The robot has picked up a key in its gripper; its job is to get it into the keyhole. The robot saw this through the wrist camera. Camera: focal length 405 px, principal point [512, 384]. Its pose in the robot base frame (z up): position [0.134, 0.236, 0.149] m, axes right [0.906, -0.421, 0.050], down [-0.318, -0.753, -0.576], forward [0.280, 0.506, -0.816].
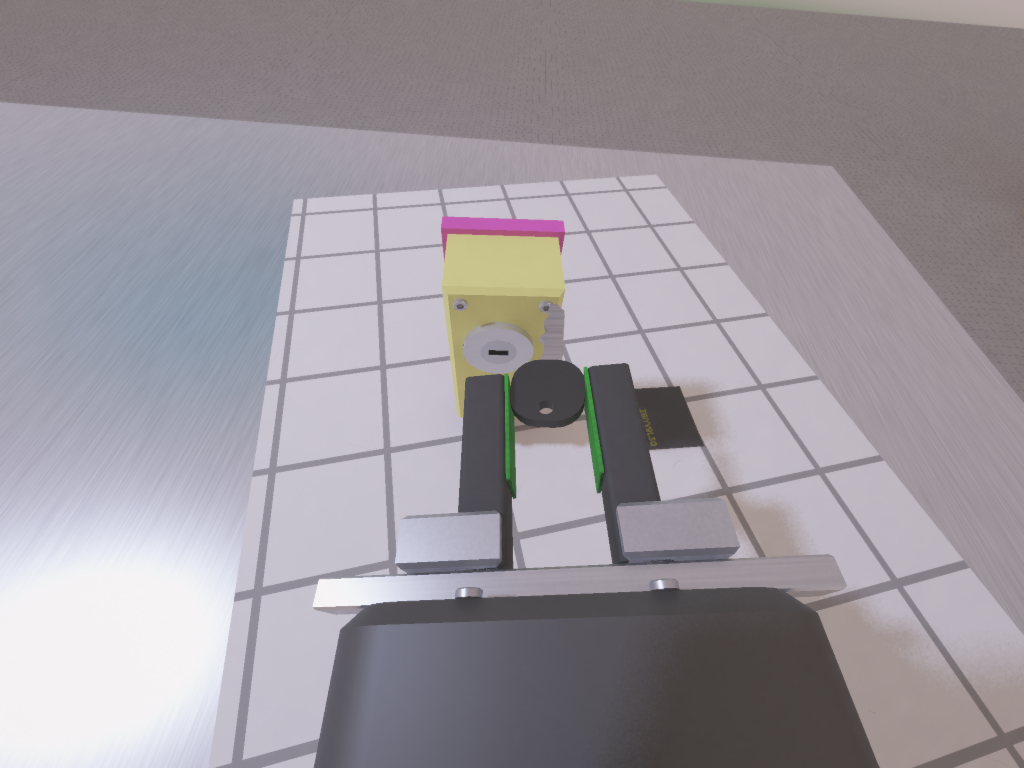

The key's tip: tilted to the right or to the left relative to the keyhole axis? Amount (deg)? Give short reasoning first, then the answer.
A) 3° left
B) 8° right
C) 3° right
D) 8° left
Tip at [553, 307]
30 mm back along its center line: [547, 386]
If it were straight, that would be at [562, 387]
The difference has a component of 15.0 px to the left
At about 3.78 px/mm, that's 15.0 / 3.78 = 4.0 mm
Its back end leans asin(4.0 / 30) = 8° that way, so its tip points to the right
So: B

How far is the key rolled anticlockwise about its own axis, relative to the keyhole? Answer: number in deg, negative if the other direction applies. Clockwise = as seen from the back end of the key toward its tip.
10

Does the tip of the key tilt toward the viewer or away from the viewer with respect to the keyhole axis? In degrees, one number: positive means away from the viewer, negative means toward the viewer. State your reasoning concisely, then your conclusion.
If it were straight, the key would be seen about 45° from end-on
It's seen about 43° from end-on
Its back end leans 45 - 43 = 2° toward the viewer, so its tip points away from the viewer
So: 2

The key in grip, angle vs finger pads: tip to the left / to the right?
right

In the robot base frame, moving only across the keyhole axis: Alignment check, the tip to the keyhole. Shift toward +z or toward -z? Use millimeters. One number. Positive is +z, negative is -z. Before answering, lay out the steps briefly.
Move to the right ≈ -19.0 mm, along [0.91, -0.40, 0.11]
Move away from the viewer ≈ 20.8 mm, along [0.10, -0.04, -0.99]
z: -19.0 × 0.11 + 20.8 × -0.99 = -22.7 mm
So: -22.7

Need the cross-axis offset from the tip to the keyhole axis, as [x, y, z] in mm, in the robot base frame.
[-15.2, 6.7, -22.7]

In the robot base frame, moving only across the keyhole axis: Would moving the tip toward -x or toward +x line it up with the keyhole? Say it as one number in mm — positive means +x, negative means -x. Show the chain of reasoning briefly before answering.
Move to the right ≈ -19.0 mm, along [0.91, -0.40, 0.11]
Move away from the viewer ≈ 20.8 mm, along [0.10, -0.04, -0.99]
x: -19.0 × 0.91 + 20.8 × 0.1 = -15.2 mm
So: -15.2

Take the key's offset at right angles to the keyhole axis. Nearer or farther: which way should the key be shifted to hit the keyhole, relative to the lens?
Farther

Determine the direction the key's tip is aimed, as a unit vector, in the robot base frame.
[0.52, 0.85, 0.00]

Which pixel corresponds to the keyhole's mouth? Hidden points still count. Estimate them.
[498, 352]

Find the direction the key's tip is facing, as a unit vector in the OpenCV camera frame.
[0.11, -0.81, 0.58]

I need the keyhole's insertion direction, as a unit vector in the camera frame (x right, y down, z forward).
[-0.02, -0.82, 0.58]

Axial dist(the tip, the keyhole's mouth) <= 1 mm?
yes

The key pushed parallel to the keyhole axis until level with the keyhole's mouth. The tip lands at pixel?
[553, 306]
